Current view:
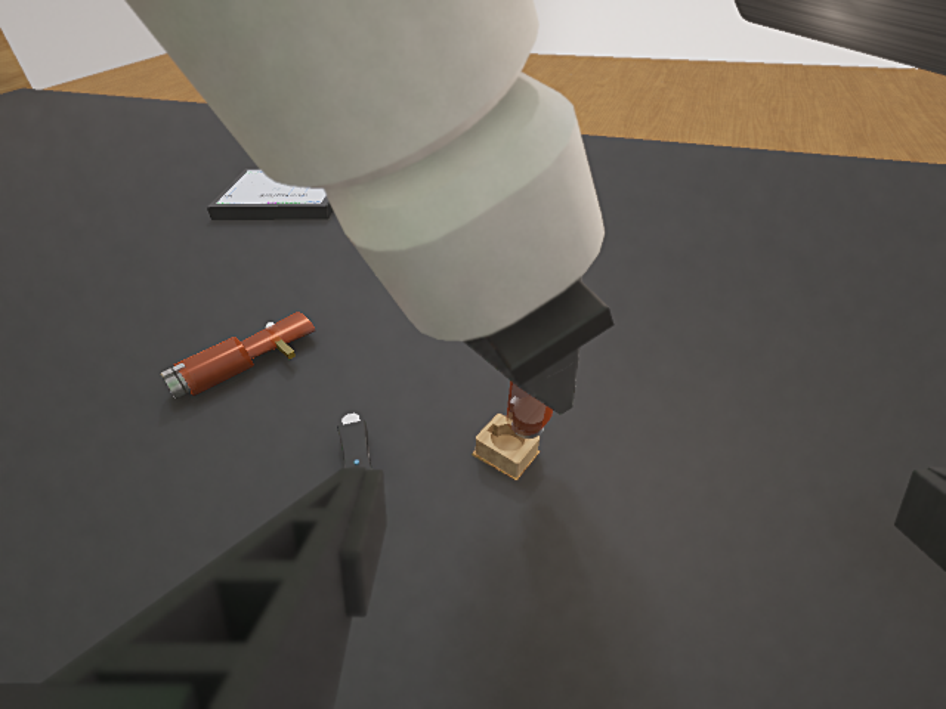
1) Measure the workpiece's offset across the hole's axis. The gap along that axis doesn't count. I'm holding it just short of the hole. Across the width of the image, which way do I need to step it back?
To the left.
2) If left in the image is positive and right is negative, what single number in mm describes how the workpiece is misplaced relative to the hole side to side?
-7 mm
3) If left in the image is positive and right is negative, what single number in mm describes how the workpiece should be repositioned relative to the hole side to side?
+7 mm
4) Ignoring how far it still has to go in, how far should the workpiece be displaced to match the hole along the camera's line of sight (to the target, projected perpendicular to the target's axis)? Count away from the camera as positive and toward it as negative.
+2 mm
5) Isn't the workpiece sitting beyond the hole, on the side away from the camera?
No
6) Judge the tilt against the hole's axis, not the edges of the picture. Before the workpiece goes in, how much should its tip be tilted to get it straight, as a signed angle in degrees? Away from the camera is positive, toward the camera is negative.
-4°
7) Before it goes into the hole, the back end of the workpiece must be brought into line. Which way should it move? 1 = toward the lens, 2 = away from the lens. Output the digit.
2
